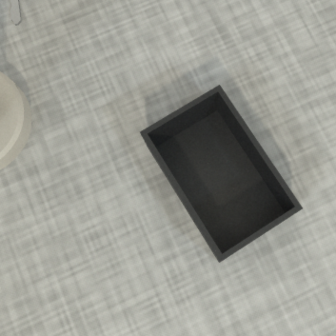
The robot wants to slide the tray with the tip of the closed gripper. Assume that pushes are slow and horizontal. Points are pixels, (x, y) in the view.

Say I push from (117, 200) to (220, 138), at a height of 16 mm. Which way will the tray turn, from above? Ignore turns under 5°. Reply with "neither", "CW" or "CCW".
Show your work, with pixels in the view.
In the view, it goes mostly right.
The center of mass is at (219, 176).
The push's line passes above the center of mass.
Pushing right, above the center of mass, turns it clockwise.
Answer: CW
